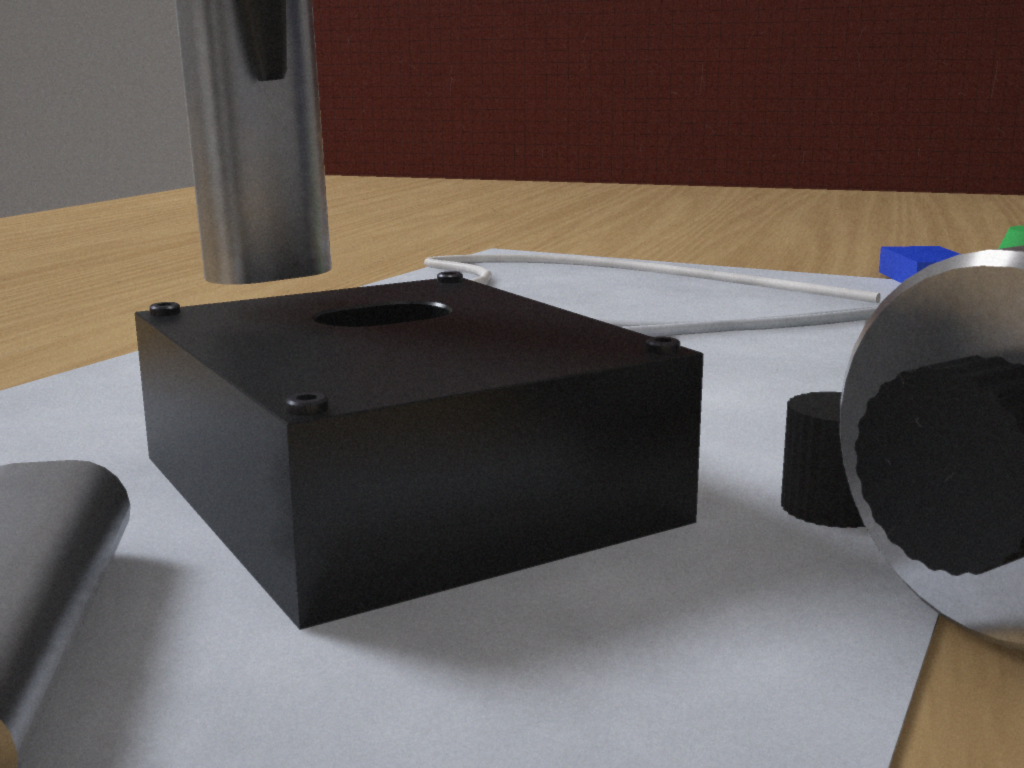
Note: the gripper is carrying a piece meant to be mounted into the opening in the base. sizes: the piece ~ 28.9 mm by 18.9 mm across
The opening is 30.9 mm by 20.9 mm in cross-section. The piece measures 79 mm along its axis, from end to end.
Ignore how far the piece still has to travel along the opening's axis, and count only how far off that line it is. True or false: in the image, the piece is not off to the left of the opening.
False
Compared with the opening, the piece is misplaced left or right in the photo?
Left
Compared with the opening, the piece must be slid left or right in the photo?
Right
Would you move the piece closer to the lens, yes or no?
Yes
